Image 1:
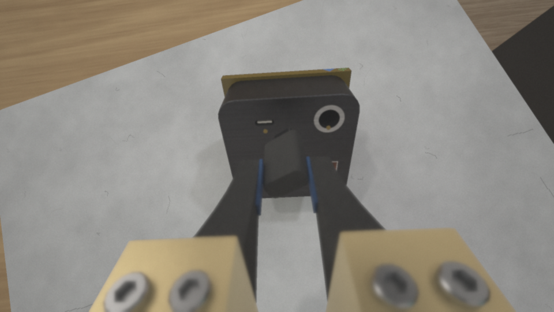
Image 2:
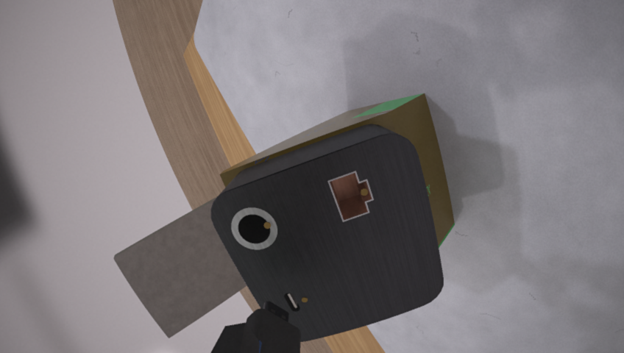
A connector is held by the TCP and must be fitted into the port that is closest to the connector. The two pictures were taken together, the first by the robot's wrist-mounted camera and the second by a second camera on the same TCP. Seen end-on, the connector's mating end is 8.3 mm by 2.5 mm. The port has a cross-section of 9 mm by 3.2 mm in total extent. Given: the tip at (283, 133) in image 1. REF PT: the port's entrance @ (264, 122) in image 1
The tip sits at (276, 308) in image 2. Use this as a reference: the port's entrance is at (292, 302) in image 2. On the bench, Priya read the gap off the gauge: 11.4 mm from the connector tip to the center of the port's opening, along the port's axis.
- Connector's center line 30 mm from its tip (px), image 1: (285, 184)
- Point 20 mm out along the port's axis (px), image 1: (262, 147)
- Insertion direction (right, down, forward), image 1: [0.00, -0.61, 0.80]
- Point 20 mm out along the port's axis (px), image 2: (288, 347)
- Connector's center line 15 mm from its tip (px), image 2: (270, 347)
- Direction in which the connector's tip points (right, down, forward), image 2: [0.00, -0.26, 0.96]
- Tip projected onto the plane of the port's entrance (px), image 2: (280, 285)
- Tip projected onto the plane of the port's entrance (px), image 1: (282, 120)

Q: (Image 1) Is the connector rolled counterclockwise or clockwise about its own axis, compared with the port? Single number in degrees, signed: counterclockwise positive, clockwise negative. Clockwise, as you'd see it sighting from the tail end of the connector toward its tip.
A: +29.8

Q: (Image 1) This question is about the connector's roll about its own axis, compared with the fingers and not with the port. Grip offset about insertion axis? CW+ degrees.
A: -29.8°

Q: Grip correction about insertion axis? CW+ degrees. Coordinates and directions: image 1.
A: +29.8°

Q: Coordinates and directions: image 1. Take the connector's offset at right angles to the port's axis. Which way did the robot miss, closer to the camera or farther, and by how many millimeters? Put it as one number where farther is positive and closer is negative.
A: -1.4 mm

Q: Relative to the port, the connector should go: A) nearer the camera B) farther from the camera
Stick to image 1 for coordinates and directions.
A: B

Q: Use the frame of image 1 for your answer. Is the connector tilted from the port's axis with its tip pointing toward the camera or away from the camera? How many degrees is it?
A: 0.0°
